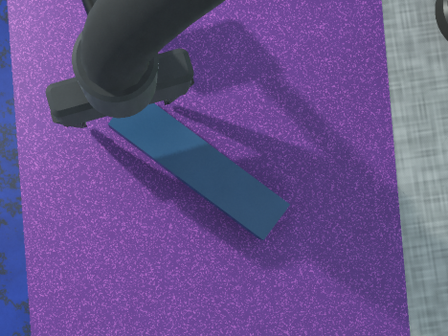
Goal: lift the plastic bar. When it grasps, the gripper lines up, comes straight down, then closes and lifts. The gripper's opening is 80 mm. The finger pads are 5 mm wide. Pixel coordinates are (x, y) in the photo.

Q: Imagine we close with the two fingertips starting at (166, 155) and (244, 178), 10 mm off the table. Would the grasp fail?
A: Yes
